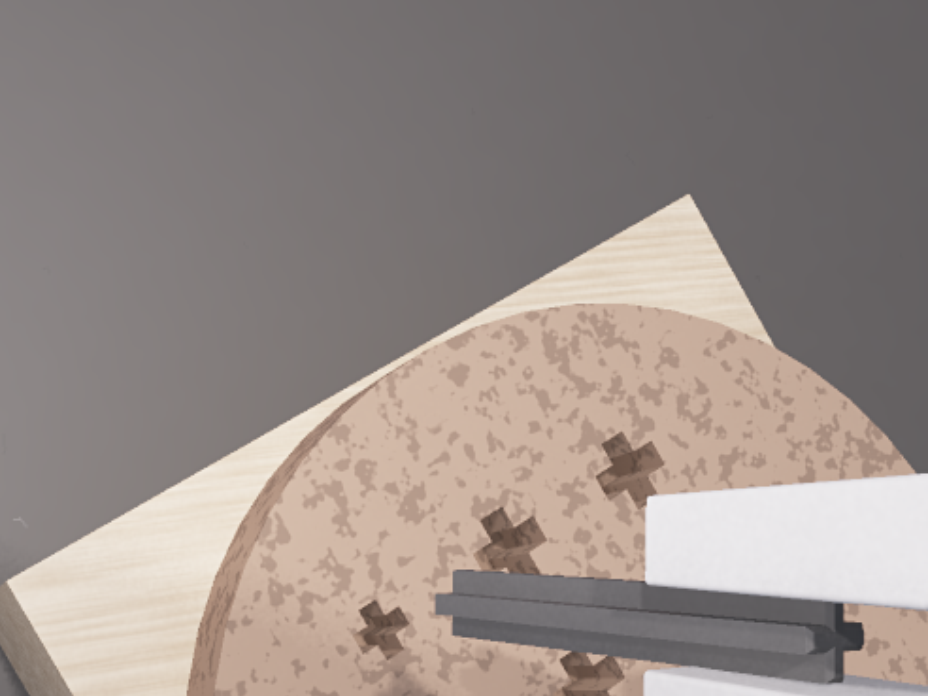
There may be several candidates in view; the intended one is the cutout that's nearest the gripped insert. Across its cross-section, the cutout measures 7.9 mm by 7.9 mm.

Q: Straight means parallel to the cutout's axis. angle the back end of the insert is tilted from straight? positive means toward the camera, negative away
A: -15°
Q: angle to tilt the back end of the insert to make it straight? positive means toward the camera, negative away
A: +15°
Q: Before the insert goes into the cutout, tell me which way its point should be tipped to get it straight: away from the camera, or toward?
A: Away
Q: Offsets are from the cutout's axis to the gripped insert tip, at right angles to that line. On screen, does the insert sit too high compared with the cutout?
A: Yes
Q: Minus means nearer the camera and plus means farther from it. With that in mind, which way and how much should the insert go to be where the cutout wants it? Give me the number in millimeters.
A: +3.5 mm
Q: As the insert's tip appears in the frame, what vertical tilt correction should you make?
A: Tip tilted down
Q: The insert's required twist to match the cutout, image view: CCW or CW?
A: CCW
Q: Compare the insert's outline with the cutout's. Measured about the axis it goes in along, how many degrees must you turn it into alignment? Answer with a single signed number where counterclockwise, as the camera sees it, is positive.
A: +29 degrees
